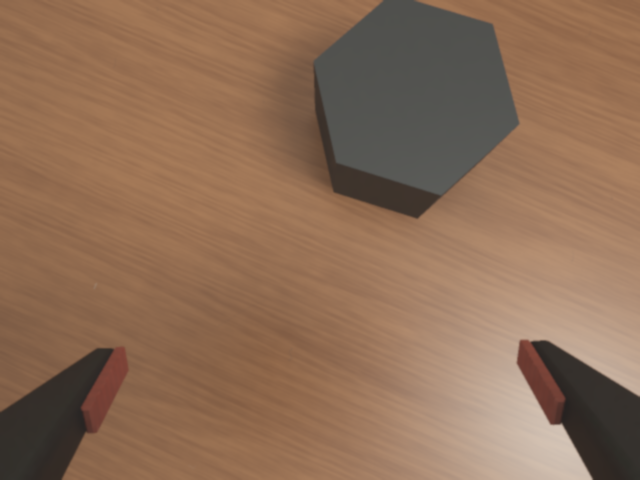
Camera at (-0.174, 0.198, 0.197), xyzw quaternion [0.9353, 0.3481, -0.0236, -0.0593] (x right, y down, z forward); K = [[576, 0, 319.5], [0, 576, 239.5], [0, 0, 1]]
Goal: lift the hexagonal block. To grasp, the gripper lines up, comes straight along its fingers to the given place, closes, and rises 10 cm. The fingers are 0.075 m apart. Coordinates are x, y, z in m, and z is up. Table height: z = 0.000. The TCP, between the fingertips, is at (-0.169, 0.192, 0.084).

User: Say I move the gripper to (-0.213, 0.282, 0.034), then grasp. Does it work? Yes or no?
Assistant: No

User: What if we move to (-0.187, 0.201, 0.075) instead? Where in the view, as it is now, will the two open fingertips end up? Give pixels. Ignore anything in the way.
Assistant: (111, 269) and (463, 263)

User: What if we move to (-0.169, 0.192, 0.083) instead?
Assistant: (129, 357) and (515, 350)

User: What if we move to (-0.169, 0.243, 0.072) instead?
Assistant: (302, 178) and (639, 172)

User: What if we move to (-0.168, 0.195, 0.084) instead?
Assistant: (141, 349) and (530, 343)

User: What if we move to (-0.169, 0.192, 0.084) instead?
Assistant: (127, 361) and (517, 354)

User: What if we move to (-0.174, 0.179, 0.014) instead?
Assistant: (163, 362) and (403, 357)

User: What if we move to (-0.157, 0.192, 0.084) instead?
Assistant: (171, 401) and (564, 394)
